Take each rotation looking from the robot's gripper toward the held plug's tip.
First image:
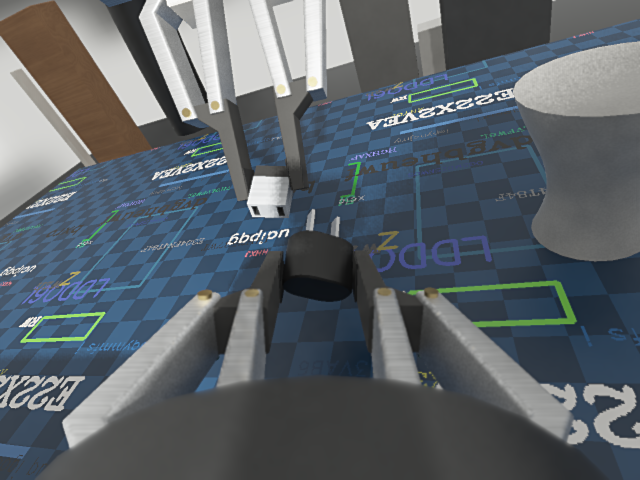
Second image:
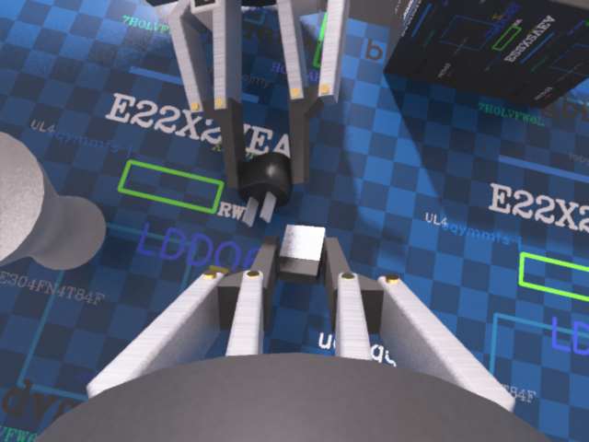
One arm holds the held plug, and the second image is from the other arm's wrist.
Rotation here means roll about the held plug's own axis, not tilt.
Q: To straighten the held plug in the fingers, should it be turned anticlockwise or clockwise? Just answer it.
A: Anticlockwise
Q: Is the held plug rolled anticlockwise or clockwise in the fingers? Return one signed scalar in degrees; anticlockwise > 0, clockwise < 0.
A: -22
